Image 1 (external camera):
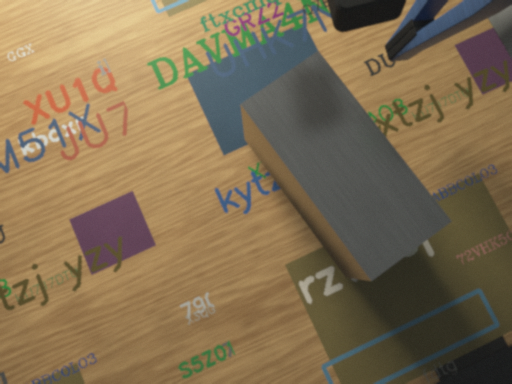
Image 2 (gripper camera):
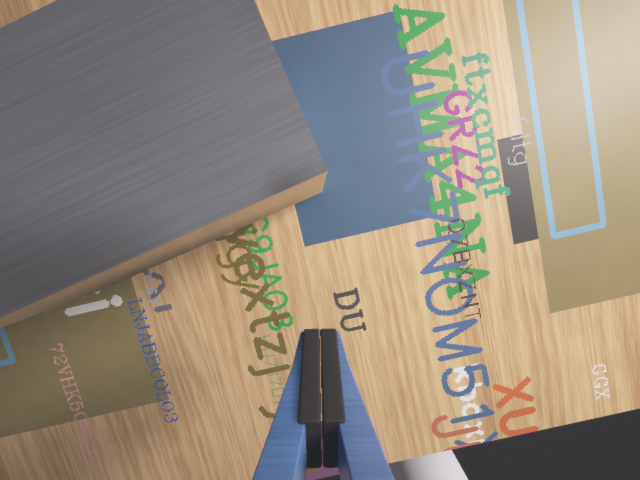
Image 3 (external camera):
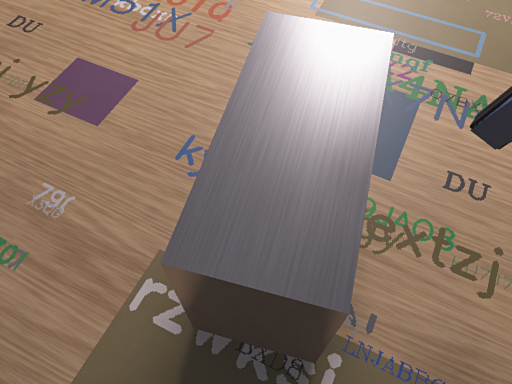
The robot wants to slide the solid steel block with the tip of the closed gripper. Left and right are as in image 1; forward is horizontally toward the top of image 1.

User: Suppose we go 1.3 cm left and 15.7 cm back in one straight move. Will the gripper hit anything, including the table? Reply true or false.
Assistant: true
